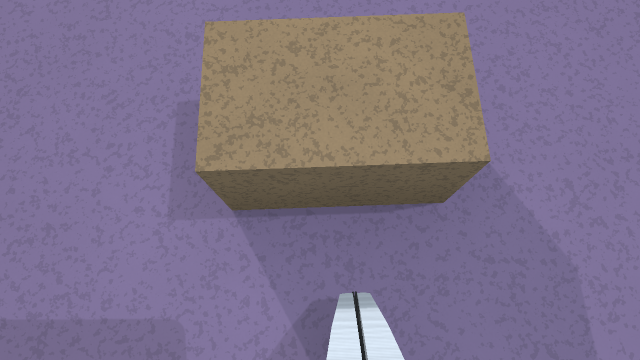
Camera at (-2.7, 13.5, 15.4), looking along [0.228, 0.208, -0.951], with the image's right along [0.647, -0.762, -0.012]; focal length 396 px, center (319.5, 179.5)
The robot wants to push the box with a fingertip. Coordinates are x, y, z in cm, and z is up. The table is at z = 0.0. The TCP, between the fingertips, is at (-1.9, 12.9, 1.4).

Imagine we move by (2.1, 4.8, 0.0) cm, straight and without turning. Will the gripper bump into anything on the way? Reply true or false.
true
